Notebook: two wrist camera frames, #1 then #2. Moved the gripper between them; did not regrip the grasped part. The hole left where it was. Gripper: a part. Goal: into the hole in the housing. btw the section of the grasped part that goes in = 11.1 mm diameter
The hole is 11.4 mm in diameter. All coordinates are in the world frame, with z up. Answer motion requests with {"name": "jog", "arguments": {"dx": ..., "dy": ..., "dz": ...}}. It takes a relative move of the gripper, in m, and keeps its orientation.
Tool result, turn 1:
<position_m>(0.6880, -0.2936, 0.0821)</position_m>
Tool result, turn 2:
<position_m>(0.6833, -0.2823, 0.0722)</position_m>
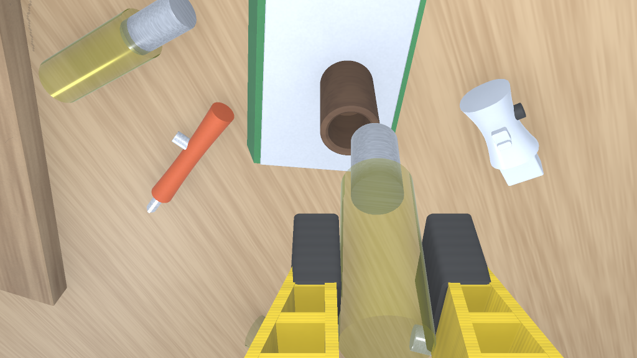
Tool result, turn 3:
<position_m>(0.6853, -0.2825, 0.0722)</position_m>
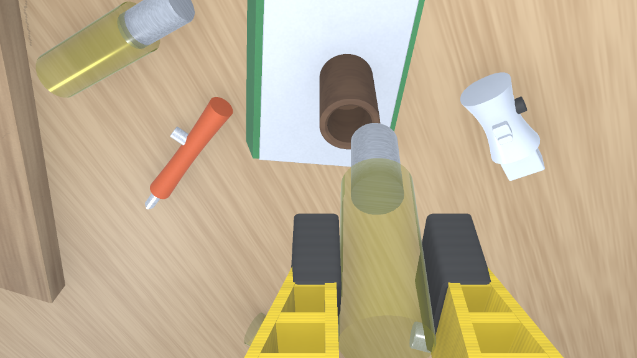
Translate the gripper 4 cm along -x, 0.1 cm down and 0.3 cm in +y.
{"name": "jog", "arguments": {"dx": -0.0400, "dy": 0.0030, "dz": -0.0010}}
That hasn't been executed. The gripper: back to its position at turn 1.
{"name": "jog", "arguments": {"dx": 0.0027, "dy": -0.0111, "dz": 0.0099}}
